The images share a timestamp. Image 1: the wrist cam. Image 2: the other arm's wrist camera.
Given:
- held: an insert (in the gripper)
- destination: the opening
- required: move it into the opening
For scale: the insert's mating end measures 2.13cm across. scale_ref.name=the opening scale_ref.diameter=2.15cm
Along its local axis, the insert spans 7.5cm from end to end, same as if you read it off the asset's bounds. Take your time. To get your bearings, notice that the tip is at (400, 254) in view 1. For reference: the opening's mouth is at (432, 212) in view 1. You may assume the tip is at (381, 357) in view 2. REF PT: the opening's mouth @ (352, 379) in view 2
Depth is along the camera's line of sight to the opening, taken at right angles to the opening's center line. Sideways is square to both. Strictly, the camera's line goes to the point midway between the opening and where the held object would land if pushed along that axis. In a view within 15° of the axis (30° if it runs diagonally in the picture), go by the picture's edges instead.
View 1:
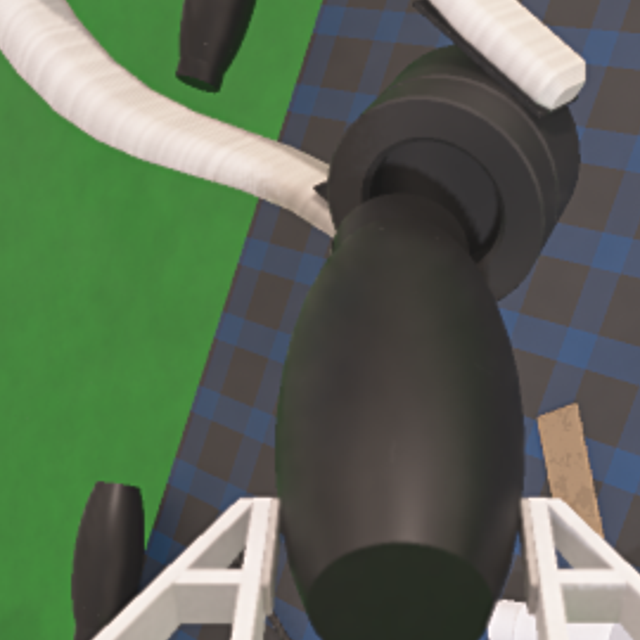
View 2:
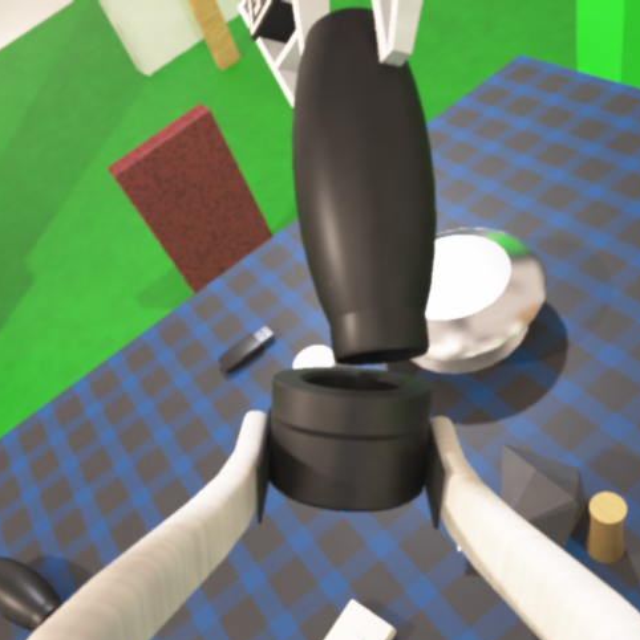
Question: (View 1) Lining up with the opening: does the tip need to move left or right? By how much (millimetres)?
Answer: Right, 0.1 mm

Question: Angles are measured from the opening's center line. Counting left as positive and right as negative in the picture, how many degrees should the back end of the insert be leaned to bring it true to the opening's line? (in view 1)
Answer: 17.4°

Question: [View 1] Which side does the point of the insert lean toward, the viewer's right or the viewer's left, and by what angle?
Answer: The viewer's left, 17.4°

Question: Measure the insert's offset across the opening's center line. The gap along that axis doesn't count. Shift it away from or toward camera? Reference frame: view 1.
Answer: Toward

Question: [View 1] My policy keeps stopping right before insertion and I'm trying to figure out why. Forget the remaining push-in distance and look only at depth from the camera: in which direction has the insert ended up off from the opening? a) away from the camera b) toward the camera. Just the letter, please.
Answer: a
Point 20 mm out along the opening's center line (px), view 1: (386, 273)
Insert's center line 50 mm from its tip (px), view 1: (400, 460)
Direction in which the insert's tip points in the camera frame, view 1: [0.00, -0.68, 0.73]
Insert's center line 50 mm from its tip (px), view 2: (359, 140)
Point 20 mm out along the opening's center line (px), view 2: (358, 288)
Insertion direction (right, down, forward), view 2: [-0.05, 0.98, 0.21]
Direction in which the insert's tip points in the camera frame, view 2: [0.09, 0.99, -0.10]
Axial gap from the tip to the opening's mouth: 5.5 mm
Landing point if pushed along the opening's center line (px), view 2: (379, 381)
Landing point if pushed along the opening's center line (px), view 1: (411, 238)

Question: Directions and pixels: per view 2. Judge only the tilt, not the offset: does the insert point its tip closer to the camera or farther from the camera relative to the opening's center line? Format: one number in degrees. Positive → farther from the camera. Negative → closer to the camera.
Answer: -17.6

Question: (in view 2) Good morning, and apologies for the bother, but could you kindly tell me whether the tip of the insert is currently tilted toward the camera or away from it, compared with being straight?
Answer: Toward
